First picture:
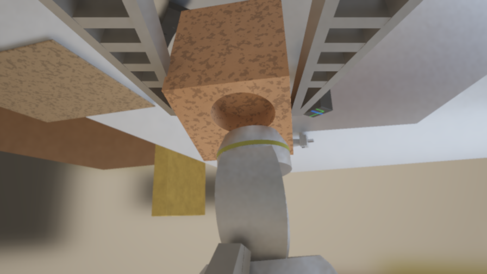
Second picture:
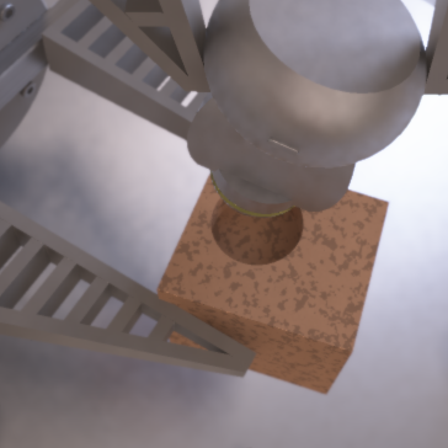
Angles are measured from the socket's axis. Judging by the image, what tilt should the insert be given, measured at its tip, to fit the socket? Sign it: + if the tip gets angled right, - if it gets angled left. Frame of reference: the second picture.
12.0°
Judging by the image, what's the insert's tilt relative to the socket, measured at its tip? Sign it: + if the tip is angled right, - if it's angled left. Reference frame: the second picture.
-12.0°
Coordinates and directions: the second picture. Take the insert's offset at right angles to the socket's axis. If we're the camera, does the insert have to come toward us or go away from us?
toward us
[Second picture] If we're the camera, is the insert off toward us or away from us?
away from us
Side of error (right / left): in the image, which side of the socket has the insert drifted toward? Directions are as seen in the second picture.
Left
